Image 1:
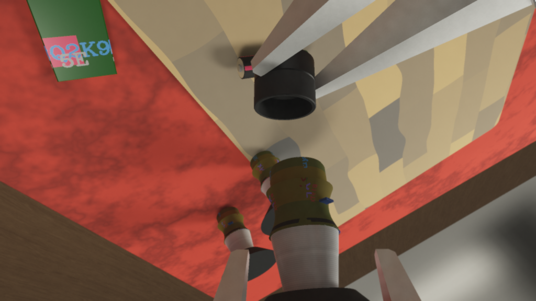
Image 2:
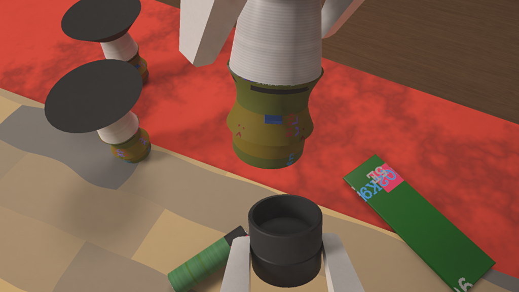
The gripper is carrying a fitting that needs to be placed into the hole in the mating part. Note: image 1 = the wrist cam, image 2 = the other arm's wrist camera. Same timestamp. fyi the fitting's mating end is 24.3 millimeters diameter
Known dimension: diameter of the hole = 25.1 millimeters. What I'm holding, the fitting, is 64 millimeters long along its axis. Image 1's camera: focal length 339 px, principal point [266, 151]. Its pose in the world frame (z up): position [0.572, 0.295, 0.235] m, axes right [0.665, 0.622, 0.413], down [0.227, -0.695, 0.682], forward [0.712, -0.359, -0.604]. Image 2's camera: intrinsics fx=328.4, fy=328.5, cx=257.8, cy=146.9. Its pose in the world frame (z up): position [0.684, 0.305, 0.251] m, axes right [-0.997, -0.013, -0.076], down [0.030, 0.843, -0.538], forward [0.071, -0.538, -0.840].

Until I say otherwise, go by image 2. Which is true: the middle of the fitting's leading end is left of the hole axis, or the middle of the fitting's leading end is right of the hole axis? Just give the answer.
left

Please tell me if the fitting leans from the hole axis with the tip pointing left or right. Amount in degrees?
7° left

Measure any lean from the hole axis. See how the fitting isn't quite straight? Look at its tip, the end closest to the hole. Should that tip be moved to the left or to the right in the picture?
Right

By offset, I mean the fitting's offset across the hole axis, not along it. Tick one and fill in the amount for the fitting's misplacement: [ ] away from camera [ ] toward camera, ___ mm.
Toward camera, 2 mm

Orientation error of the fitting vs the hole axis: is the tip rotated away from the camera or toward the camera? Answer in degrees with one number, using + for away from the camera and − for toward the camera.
11

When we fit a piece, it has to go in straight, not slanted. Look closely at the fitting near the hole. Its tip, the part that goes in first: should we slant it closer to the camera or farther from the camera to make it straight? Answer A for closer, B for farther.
A
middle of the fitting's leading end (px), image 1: [296, 169]
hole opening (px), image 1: [284, 108]
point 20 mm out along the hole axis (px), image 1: [285, 150]
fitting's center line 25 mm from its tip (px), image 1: [303, 224]
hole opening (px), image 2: [284, 213]
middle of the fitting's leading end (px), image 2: [267, 148]
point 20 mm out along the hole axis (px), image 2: [283, 166]
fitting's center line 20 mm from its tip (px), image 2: [272, 95]
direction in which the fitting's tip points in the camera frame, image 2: [-0.06, 0.82, 0.57]
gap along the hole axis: 28 mm
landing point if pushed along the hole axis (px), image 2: [270, 216]
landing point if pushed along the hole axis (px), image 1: [295, 110]

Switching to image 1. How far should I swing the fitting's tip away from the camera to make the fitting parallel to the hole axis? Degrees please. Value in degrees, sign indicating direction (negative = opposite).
-13

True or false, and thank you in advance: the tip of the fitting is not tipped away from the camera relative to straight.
False
